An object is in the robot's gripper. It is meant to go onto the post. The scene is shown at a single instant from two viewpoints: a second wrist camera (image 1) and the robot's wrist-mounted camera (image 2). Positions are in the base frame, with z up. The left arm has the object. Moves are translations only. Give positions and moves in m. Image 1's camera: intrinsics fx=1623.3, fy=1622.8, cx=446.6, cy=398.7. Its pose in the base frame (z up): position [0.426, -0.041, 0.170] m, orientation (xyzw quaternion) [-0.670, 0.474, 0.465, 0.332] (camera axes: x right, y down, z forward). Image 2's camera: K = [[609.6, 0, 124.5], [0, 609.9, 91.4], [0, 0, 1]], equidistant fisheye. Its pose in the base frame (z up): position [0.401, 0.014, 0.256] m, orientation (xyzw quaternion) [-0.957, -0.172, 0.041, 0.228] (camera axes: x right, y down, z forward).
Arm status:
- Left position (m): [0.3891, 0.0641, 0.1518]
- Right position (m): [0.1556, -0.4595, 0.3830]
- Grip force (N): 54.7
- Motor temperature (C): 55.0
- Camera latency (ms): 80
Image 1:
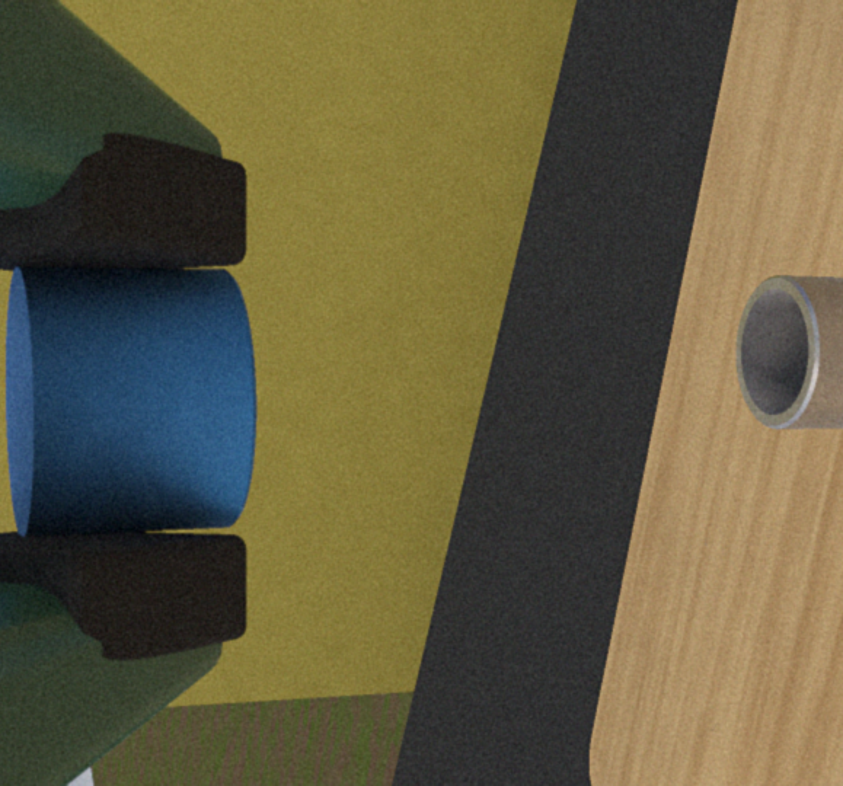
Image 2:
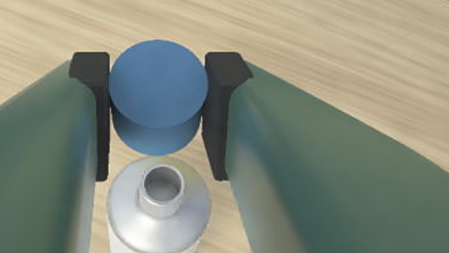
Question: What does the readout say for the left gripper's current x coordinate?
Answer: 0.3891 m
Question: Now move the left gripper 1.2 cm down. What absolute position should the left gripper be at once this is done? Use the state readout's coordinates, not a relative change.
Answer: [0.3891, 0.0641, 0.1398]
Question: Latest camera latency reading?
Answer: 80 ms
